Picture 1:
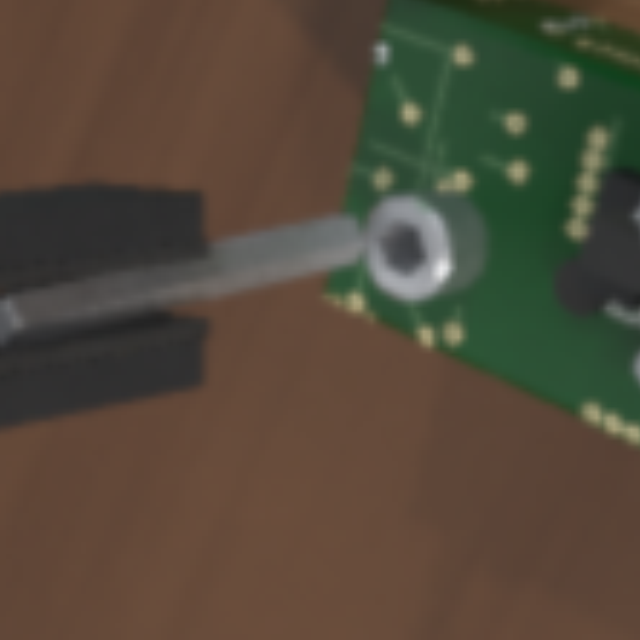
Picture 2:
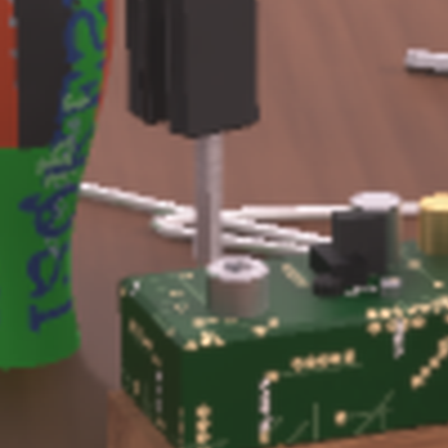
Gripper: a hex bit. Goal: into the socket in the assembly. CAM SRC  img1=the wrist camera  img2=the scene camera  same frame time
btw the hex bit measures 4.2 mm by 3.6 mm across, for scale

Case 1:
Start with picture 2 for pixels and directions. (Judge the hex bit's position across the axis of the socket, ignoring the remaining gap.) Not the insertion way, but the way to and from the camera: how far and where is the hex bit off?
1.7 mm too close to the camera

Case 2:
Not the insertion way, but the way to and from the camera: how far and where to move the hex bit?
1.7 mm farther from the camera

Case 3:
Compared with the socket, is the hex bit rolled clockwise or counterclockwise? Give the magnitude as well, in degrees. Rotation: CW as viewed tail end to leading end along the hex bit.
Can't tell exactly from this view: somewhere between 5° clockwise and 25° counterclockwise. I'd look again from closer, or from another side.

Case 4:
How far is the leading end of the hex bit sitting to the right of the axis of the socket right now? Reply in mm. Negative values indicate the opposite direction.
-3.8
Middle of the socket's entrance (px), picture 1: (402, 248)
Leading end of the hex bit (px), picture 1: (347, 238)
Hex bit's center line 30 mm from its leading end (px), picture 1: (88, 299)
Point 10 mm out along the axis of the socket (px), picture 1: (326, 262)
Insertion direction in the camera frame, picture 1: [0.69, -0.01, 0.73]
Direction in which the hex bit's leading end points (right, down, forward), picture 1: [0.70, -0.05, 0.72]
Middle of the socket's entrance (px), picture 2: (237, 266)
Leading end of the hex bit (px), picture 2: (209, 258)
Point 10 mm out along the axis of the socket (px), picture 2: (235, 196)
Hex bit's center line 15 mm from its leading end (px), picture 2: (207, 153)
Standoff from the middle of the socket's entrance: 1.9 mm
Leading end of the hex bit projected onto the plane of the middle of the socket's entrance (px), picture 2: (209, 271)
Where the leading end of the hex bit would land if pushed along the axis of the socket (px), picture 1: (361, 235)
